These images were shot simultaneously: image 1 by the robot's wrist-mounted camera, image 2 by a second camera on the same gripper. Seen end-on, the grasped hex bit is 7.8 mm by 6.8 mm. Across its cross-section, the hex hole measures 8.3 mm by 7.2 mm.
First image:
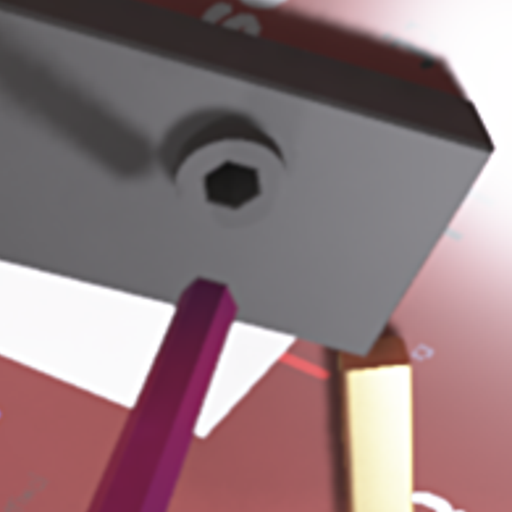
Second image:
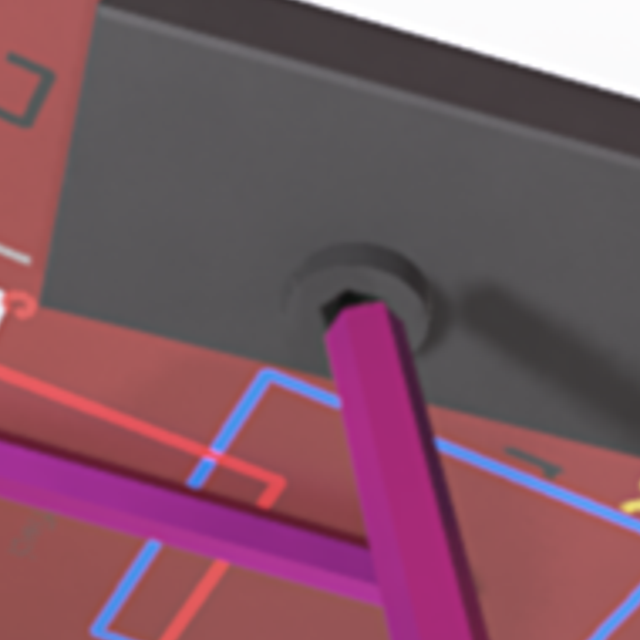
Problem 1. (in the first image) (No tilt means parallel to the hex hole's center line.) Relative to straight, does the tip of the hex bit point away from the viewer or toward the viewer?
away

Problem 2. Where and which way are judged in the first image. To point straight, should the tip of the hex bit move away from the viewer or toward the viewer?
toward

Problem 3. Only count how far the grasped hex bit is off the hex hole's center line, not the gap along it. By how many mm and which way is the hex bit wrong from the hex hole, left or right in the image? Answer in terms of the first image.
4.7 mm left

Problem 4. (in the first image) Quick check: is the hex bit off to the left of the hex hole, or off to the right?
It's off to the left.

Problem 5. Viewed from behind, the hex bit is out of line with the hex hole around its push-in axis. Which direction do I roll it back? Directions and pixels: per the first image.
Clockwise

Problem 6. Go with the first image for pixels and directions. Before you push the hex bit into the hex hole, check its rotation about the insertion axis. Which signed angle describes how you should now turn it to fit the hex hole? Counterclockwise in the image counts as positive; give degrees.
-16°

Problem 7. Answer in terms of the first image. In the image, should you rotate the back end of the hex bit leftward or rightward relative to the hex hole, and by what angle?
Rightward, 18°

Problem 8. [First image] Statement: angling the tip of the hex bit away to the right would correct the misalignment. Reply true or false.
false

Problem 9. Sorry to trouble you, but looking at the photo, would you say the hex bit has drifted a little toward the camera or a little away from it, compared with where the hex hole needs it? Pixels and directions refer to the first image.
away
